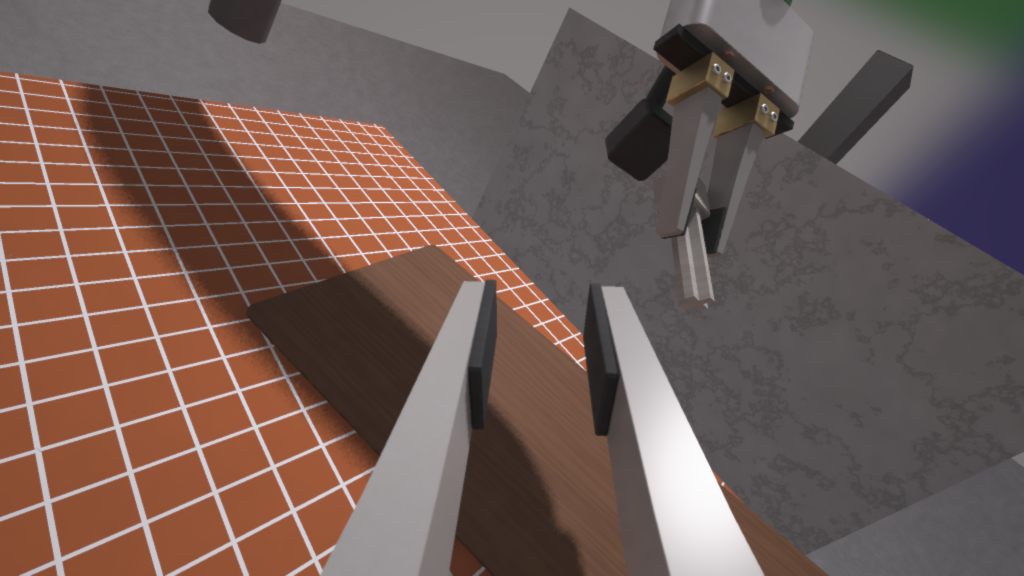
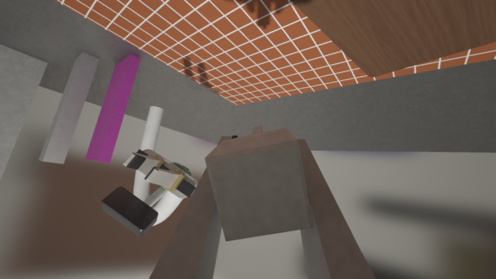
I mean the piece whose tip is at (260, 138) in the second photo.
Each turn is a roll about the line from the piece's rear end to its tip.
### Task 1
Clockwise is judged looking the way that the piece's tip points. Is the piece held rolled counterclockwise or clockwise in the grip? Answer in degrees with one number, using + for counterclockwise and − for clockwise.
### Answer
14

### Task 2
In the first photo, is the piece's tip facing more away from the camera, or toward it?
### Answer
Toward

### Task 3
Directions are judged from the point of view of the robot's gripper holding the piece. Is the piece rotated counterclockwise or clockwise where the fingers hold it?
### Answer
Counterclockwise
